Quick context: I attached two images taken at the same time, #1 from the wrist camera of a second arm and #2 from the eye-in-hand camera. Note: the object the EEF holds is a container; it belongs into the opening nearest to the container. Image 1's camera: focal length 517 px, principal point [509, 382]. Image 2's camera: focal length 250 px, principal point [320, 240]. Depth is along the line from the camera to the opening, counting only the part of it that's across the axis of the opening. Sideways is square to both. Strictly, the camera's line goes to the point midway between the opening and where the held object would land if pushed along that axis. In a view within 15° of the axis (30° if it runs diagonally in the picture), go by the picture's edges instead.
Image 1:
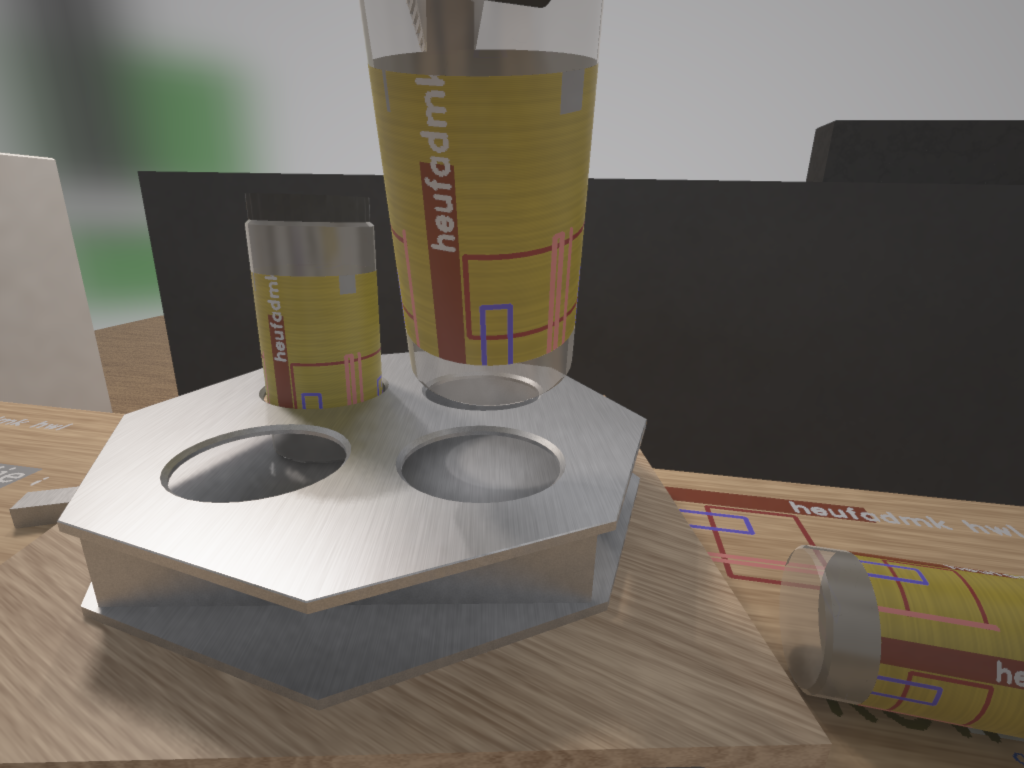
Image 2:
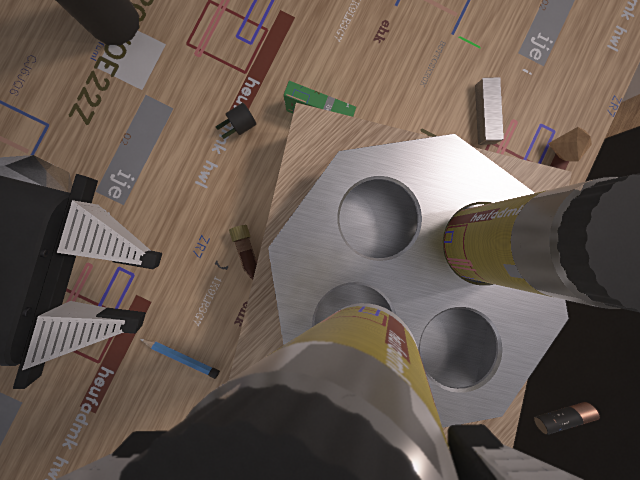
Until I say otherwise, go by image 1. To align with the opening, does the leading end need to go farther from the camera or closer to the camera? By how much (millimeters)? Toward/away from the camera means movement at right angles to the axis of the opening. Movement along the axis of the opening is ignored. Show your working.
Image 1: leading end at [491, 358], opening at [481, 458]
Image 2: leading end at [366, 352], opening at [355, 325]
Let g be the gap along the axis, d the offset away from image 1's camera, and s the offset to the right in image 1
s ≈ 3.5 mm
In image 1 it looks 38.7 mm out along the axis: 0.9 g + 0.45 d = 38.7
In image 2 it looks -1.7 mm across the axis (right is positive): 0.75 d - 0.66 s = -1.7
Solving: g = 42.6 mm, d = 0.8 mm
So: closer, 0.8 mm
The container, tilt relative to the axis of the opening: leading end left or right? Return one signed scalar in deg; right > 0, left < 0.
2
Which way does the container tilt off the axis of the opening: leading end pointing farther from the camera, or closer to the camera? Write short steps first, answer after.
If it were straight, the container would be seen about 75° from end-on
It's seen about 55° from end-on
Its tail end leans 75 - 55 = 20° closer to the camera, so its leading end points farther from the camera
So: farther
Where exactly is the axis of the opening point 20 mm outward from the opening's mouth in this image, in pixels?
[482, 413]
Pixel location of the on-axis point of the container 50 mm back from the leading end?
[488, 233]
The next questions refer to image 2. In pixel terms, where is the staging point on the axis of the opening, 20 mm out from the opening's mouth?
[359, 334]
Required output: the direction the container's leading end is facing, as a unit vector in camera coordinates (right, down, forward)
[0.29, 0.13, 0.95]
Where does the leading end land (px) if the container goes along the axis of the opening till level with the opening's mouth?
[355, 329]
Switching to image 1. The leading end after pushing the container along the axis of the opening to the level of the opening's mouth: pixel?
[490, 457]
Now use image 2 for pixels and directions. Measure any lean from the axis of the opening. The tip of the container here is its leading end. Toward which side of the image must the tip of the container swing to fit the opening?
Left
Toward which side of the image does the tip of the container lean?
Right
